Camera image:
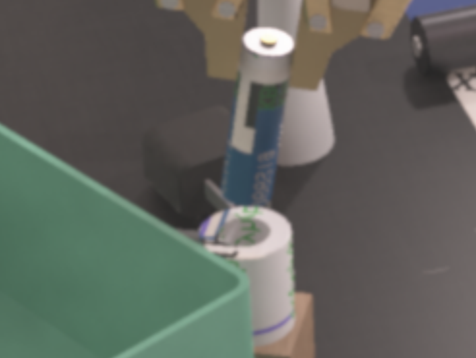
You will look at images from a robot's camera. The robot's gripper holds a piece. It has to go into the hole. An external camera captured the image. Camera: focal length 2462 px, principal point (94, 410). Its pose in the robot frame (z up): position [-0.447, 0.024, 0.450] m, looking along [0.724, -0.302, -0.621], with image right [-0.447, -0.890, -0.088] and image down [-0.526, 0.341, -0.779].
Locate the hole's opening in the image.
(244, 232)
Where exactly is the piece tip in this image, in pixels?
(245, 193)
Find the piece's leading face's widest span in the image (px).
51 px
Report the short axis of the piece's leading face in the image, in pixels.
29 px
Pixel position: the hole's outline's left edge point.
(218, 233)
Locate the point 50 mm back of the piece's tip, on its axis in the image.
(268, 41)
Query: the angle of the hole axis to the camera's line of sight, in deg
55 degrees
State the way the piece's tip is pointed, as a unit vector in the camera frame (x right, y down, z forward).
[-0.08, 0.76, 0.65]
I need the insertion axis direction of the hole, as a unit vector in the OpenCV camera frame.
[0.09, 0.78, 0.62]
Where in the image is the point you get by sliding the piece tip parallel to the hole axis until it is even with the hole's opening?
(247, 220)
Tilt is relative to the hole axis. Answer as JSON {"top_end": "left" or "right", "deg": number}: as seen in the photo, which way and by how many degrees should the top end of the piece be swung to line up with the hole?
{"top_end": "left", "deg": 10}
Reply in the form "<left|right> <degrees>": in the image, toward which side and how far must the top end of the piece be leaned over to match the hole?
left 10
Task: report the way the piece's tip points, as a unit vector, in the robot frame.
[0.10, 0.14, -0.99]
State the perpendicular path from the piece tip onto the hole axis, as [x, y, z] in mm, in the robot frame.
[-4.8, 3.6, 0.0]
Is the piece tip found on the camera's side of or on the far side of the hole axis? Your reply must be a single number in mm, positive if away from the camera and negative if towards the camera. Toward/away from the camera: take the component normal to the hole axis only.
6
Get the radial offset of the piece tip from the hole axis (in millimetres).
6 mm
